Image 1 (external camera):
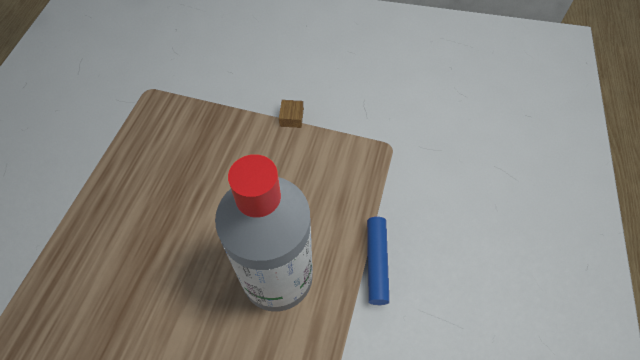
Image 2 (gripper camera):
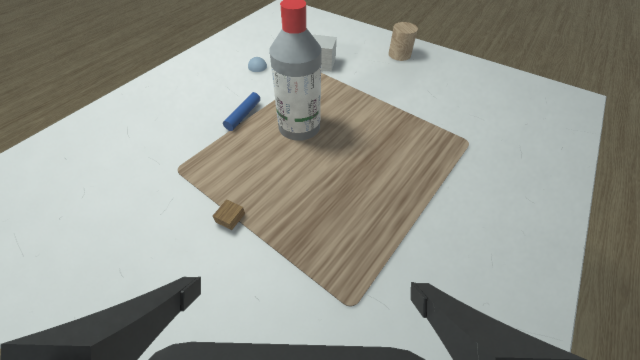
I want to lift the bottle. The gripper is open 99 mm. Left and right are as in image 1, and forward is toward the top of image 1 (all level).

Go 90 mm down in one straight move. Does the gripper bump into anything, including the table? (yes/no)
no
